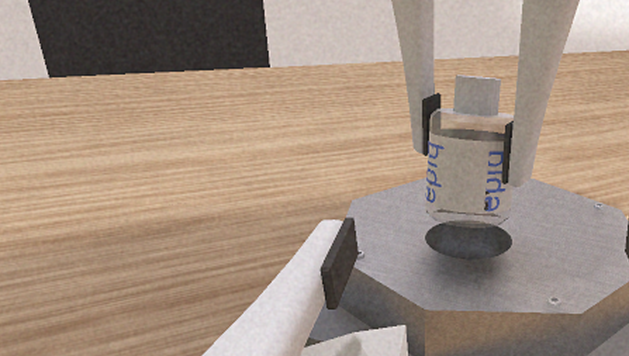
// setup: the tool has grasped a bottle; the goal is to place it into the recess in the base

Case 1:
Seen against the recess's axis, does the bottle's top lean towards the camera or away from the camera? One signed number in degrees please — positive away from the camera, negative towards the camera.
10
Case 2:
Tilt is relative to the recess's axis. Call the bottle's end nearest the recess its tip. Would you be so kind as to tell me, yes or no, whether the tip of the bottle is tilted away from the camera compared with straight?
No
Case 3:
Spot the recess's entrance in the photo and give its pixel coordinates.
(468, 238)
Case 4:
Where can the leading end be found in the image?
(467, 217)
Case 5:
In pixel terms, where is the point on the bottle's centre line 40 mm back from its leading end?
(476, 106)
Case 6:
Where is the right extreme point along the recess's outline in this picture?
(512, 240)
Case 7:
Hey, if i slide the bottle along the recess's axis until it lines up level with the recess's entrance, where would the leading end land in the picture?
(466, 239)
